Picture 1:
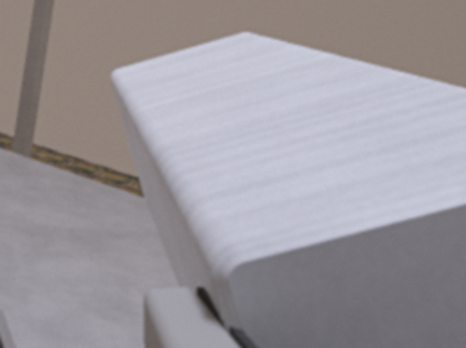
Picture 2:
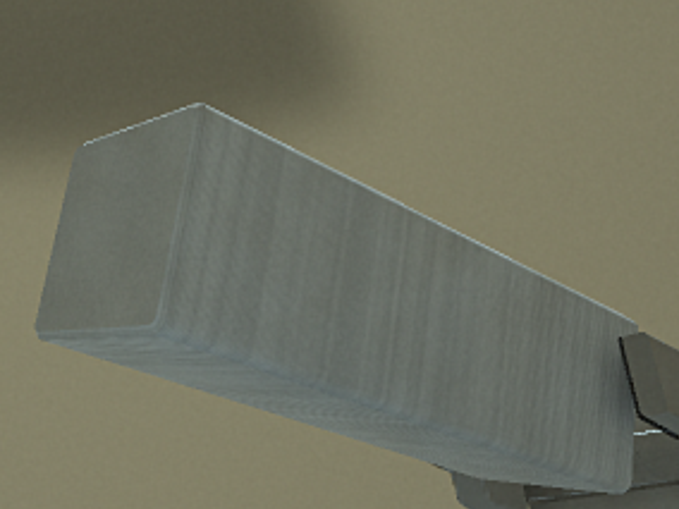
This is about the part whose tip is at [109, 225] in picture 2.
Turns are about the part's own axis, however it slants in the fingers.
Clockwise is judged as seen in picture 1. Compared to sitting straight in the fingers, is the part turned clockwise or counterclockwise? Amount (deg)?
16° counterclockwise
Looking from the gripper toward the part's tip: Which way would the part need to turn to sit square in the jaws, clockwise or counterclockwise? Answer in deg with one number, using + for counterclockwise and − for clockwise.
-16
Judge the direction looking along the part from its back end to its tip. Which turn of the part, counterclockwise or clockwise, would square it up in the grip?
Clockwise
